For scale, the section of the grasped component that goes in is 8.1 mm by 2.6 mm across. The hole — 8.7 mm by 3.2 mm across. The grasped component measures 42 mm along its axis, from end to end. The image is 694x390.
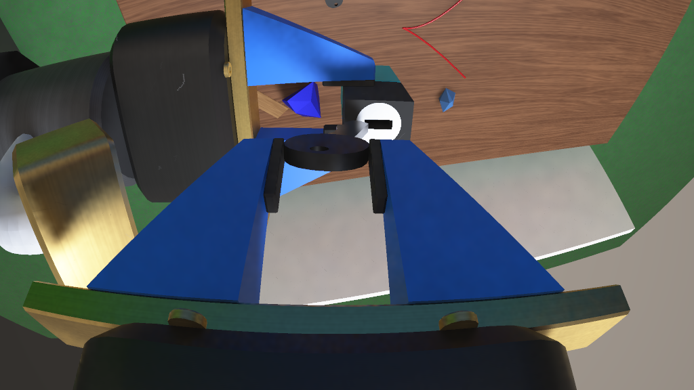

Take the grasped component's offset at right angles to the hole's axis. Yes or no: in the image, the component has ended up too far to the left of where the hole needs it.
Yes
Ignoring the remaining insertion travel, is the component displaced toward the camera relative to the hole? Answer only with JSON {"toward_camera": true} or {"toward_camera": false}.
{"toward_camera": true}
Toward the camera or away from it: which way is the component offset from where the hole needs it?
Toward
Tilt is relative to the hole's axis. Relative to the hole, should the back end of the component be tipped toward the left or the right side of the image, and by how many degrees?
Toward the right side, 12 degrees
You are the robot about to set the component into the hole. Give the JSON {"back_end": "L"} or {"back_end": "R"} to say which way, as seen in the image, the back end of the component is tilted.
{"back_end": "L"}
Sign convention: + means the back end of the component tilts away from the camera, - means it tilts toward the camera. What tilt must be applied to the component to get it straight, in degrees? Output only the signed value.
+14
